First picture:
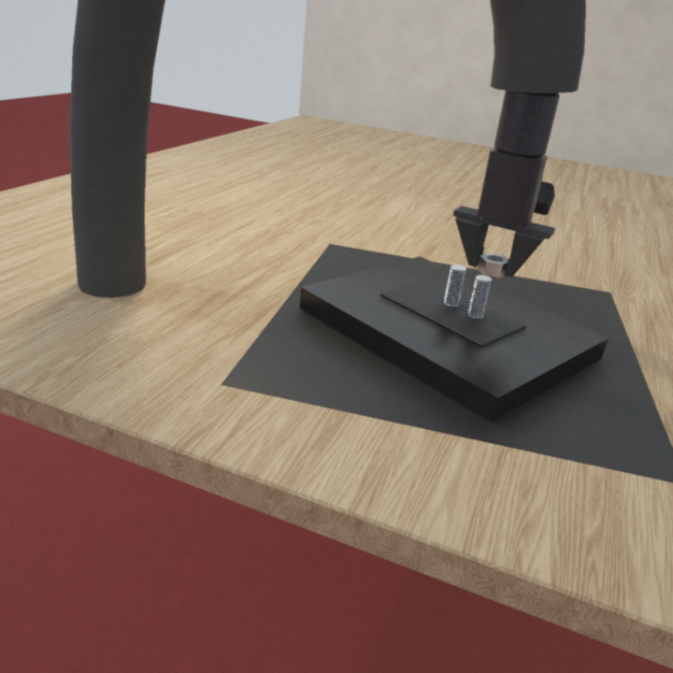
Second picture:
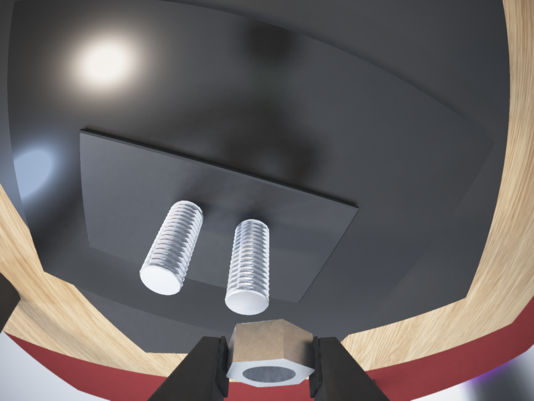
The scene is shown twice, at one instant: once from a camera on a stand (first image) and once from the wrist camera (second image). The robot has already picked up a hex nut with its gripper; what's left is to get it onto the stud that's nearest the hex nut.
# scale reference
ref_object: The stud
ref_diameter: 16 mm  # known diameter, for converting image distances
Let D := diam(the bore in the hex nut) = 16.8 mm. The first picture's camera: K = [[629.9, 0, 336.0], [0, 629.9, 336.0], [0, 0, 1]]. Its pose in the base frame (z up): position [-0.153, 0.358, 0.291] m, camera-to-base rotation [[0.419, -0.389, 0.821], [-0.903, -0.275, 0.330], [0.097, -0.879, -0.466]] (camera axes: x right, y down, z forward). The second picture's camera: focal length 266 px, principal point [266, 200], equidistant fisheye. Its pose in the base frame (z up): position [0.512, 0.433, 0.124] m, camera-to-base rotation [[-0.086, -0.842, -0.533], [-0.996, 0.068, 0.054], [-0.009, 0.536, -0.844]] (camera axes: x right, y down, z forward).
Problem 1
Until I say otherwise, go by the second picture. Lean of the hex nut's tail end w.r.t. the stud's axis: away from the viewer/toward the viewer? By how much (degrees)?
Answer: away, 1°
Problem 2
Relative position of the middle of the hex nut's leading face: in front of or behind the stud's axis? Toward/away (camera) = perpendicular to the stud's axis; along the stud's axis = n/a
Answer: behind
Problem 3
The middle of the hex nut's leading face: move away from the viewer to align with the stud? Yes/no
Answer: no
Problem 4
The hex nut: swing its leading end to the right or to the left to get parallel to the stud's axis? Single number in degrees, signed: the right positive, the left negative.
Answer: 0
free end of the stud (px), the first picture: [483, 278]
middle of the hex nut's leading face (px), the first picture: [492, 271]
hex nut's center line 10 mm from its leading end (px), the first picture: [494, 261]
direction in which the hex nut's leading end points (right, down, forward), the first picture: [-0.09, 0.88, 0.47]
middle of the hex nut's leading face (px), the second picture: [269, 339]
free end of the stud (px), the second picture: [246, 303]
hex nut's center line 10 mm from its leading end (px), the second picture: [269, 365]
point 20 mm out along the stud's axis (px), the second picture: [243, 354]
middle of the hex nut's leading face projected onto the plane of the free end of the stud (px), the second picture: [269, 313]
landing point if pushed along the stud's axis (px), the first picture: [489, 282]
